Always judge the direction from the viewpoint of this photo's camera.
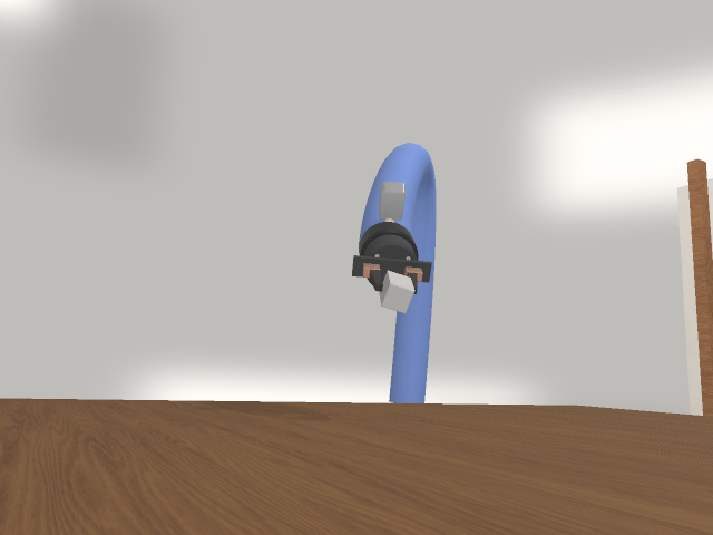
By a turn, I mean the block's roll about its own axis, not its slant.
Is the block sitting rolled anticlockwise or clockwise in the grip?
clockwise
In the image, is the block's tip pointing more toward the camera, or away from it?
toward
